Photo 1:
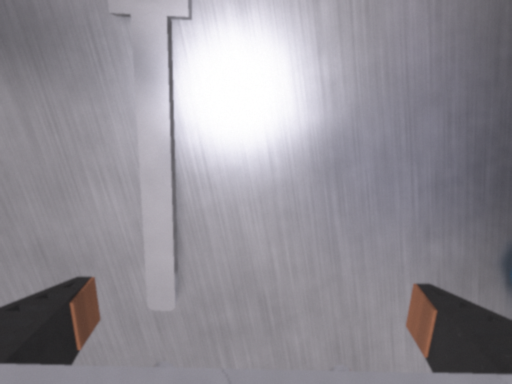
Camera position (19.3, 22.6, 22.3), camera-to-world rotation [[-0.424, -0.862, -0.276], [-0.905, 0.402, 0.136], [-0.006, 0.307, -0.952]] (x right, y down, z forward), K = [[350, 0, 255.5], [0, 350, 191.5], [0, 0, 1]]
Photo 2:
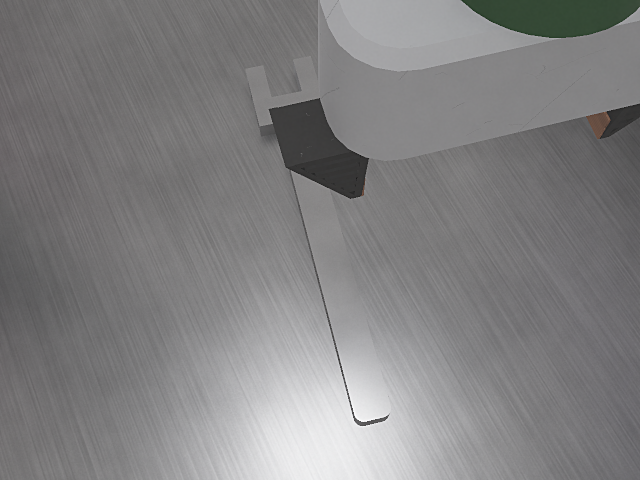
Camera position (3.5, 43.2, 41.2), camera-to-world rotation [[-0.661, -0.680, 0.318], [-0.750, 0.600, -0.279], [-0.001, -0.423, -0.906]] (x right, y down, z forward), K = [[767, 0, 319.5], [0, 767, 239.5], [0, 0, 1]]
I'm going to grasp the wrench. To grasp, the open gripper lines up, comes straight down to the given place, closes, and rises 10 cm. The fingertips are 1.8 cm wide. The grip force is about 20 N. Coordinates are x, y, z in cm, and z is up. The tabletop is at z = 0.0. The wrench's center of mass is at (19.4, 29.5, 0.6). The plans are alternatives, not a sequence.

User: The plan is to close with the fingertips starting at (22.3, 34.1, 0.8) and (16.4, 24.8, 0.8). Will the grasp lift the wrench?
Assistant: Yes

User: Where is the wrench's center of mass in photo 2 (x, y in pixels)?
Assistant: (316, 209)

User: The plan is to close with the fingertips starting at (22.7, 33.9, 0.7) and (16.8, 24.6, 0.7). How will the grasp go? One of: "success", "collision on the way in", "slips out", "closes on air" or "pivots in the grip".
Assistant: success

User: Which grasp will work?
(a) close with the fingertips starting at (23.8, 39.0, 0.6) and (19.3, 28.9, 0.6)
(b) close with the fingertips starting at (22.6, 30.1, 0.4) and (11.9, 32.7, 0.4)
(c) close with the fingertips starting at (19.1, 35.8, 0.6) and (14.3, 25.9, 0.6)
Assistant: (c)

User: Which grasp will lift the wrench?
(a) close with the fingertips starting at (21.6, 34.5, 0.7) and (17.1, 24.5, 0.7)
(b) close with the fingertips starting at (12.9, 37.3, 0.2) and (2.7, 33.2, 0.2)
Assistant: (a)

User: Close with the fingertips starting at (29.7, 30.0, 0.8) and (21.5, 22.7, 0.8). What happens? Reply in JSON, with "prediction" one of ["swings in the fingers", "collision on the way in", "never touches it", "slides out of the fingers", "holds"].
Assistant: {"prediction": "swings in the fingers"}

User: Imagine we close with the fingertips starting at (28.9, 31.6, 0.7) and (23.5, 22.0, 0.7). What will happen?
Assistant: It swings in the fingers, since they grip too far from its center of mass.
